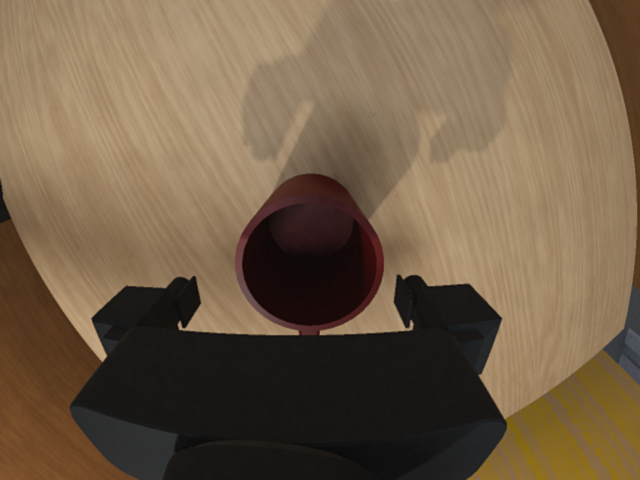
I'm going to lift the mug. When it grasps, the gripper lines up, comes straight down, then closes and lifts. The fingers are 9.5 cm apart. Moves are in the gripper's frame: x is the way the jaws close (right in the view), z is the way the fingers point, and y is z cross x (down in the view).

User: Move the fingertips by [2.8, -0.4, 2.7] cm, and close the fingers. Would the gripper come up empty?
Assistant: Yes.

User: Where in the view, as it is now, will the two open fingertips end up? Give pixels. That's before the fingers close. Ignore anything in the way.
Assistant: [261, 261] and [429, 258]
